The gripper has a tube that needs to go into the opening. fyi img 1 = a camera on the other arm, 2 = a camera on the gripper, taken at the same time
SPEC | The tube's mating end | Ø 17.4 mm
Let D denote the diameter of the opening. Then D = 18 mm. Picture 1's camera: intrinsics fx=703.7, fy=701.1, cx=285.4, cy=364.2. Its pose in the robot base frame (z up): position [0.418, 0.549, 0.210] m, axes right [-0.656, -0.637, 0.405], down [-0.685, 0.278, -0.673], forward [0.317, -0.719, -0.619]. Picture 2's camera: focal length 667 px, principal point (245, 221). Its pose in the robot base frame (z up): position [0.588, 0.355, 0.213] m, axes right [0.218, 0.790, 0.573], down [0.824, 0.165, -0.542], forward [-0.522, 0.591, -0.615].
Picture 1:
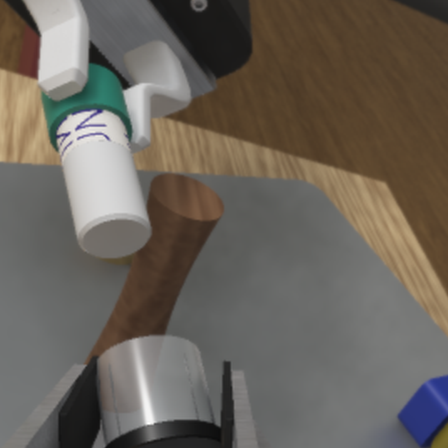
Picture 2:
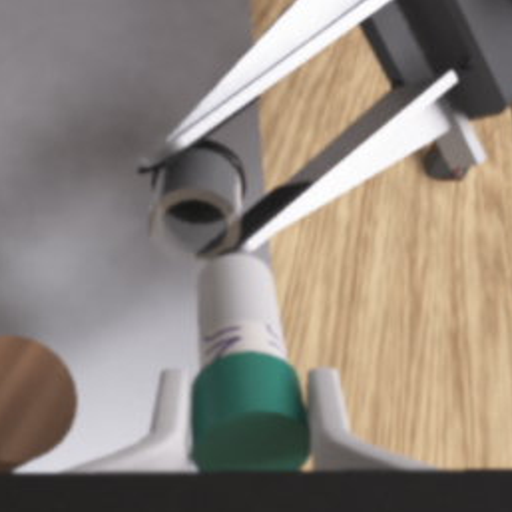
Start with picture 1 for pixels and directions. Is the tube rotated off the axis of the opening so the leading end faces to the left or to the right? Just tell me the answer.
Right
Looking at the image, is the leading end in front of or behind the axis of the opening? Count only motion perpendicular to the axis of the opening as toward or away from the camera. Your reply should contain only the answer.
In front
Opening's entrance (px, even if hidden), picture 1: (147, 363)
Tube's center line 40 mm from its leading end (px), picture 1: (86, 113)
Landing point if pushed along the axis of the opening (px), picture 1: (134, 339)
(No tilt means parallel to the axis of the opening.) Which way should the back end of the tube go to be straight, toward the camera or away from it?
Away from the camera, by 4°.
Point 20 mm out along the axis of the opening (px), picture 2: (189, 273)
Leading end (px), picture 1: (115, 239)
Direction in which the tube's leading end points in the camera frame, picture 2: [-0.08, -0.55, 0.83]
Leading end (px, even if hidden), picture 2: (234, 281)
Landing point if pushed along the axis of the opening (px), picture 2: (235, 214)
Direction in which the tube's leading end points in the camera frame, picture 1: [0.28, 0.89, -0.37]
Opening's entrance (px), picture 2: (194, 227)
